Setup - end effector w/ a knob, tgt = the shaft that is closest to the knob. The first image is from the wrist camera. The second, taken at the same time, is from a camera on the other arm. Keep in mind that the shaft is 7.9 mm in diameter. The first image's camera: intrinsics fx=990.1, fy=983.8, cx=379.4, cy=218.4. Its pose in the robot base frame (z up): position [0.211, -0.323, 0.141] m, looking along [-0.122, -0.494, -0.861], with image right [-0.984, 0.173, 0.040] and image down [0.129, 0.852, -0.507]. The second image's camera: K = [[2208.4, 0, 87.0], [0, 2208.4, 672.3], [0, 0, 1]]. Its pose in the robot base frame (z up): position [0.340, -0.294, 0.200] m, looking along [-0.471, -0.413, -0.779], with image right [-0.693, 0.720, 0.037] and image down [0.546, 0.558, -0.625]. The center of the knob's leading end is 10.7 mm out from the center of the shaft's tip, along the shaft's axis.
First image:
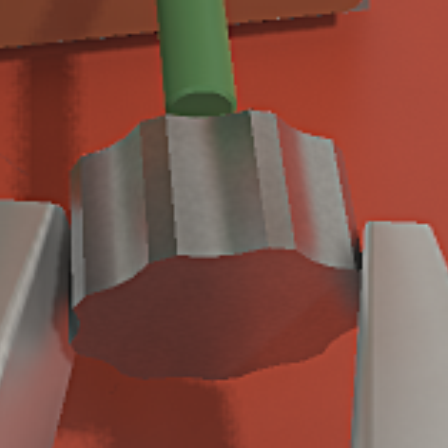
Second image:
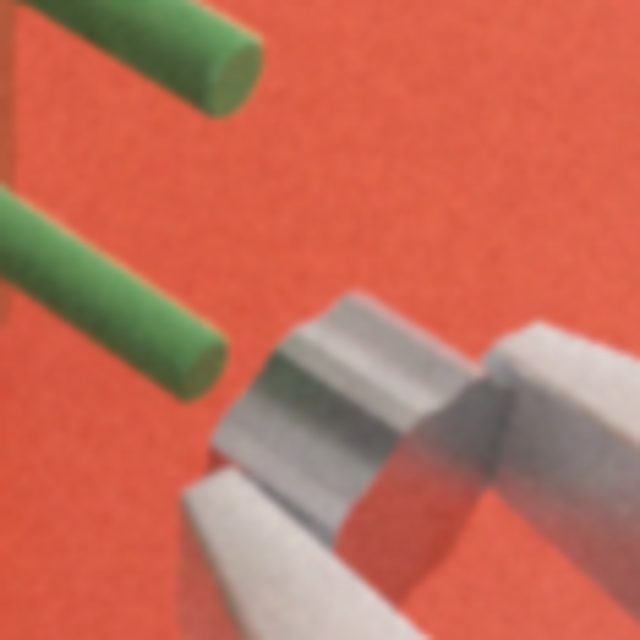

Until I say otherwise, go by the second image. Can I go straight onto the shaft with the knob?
Yes. It's lined up and straight, so guide it straight on.
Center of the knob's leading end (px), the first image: (210, 192)
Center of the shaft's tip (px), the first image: (201, 111)
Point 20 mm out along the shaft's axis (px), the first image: (218, 268)
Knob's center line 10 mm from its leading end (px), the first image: (219, 275)
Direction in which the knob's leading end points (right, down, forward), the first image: [-0.17, -0.85, 0.49]
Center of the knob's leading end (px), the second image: (290, 429)
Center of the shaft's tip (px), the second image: (206, 372)
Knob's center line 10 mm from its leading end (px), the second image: (372, 484)
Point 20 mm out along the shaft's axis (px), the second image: (366, 480)
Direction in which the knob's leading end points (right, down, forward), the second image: [-0.72, -0.56, 0.41]
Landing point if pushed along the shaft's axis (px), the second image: (206, 372)
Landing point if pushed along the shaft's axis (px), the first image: (202, 111)
